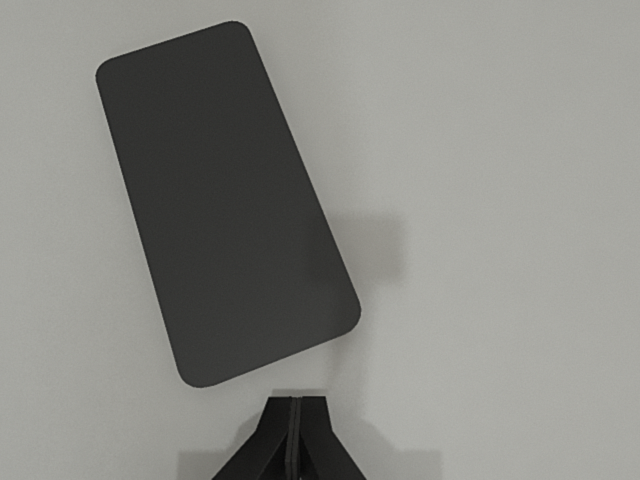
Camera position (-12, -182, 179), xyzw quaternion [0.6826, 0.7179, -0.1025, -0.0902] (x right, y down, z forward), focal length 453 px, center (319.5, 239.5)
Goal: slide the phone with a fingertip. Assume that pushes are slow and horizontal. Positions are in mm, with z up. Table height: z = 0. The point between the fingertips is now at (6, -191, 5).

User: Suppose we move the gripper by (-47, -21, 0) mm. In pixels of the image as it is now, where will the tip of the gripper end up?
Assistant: (252, 286)

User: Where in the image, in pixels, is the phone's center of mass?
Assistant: (220, 187)

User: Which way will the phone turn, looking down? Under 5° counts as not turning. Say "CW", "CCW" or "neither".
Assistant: neither
